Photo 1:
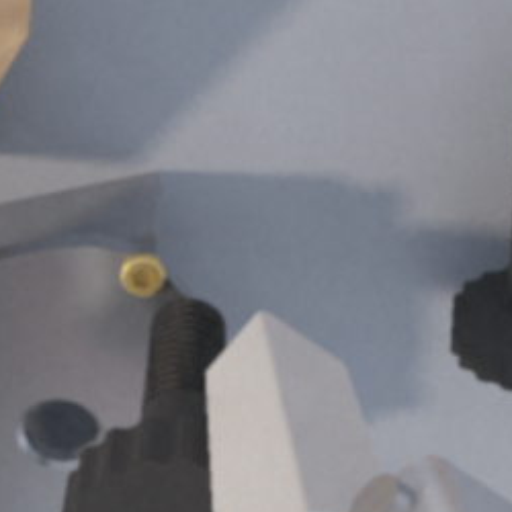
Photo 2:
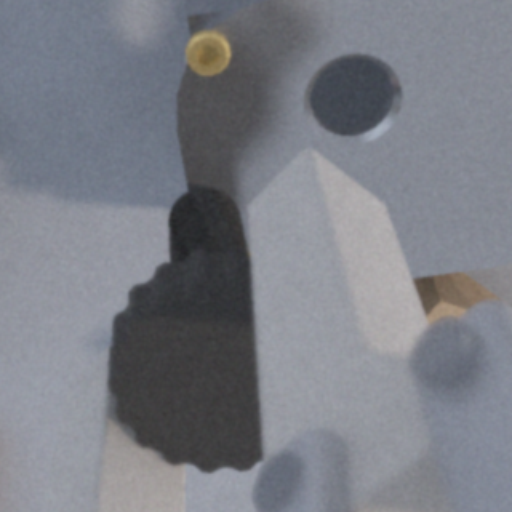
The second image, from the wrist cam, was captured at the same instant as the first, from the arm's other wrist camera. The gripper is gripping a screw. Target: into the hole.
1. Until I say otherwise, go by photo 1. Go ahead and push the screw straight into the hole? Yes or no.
No. Tilt the screw's rear end 4° towards the camera, pivoting on its tip. Move the screw 16 mm left and 20 mm away from the camera. Then push it straight in.

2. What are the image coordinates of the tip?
(188, 328)

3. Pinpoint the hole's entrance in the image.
(60, 435)

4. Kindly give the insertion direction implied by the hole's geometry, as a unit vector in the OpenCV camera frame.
[0.04, -0.60, 0.80]

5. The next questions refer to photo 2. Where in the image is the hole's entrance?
(352, 100)

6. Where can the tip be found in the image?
(204, 219)

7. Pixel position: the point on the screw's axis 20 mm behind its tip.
(213, 291)

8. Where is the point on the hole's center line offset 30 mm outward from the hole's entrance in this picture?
(391, 216)

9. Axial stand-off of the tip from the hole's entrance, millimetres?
0 mm

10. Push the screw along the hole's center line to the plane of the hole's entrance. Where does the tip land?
(204, 217)

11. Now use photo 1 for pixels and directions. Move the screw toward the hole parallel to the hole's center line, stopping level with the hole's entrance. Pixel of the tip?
(188, 326)

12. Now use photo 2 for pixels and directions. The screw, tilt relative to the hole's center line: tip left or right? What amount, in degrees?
Left, 3°
